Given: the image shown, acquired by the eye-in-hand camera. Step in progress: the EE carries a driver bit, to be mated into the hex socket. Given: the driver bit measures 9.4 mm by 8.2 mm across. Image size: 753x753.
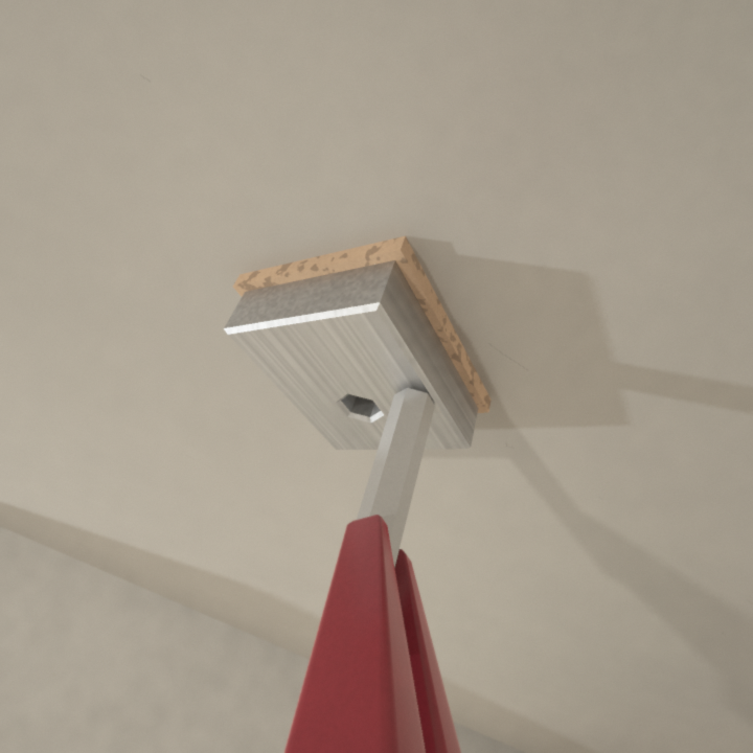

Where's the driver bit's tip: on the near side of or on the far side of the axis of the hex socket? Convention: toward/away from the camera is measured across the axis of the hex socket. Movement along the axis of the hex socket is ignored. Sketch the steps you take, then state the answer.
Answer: Leading end at (415, 398), hex socket at (359, 408)
Gap along the axis ≈ 0.1 mm
Pushed straight in, it lands at (415, 397)
Its miss has a component of 27.0 px to the near side
Scale that way ≈ 2.24 px/mm
Offset = 27.0 / 2.24 = 12.1 mm
So: Near side
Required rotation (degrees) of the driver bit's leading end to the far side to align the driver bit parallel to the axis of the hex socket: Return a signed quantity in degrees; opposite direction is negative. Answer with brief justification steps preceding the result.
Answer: Leading end at (415, 398)
20 mm back along its center line: (393, 477)
If it were straight, that would be at (393, 477)
The difference has a component of 0.0 px to the far side
At about 2.07 px/mm, that's 0.0 / 2.07 = 0.0 mm
Its tail end leans asin(0.0 / 20) = 0° that way
So: 0
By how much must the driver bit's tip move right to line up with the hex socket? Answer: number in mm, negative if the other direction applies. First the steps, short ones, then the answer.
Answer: Leading end at (415, 398), hex socket at (359, 408)
Gap along the axis ≈ 0.1 mm
Pushed straight in, it lands at (415, 397)
Its miss has a component of 49.8 px right
Scale that way ≈ 4.28 px/mm
Offset = 49.8 / 4.28 = 11.6 mm
So: -11.6
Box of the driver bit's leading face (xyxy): [398, 388, 431, 408]
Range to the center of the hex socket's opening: 13.4 cm
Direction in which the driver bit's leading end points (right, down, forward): [0.26, -0.79, 0.56]
